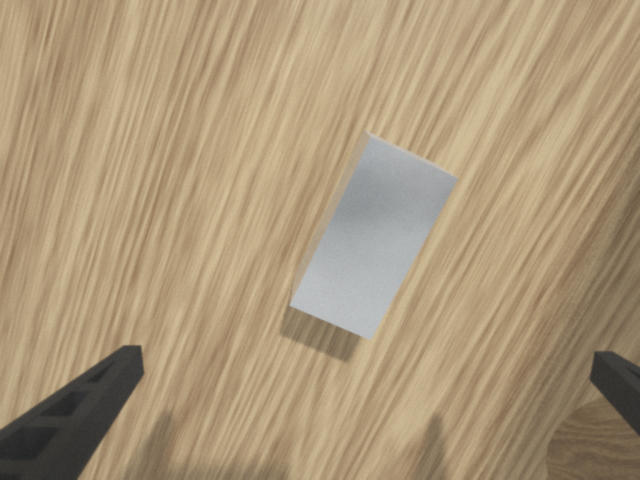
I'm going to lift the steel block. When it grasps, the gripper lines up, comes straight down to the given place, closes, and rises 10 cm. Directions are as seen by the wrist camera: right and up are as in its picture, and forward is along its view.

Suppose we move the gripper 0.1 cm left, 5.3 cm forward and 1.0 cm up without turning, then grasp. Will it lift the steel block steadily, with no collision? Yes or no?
No
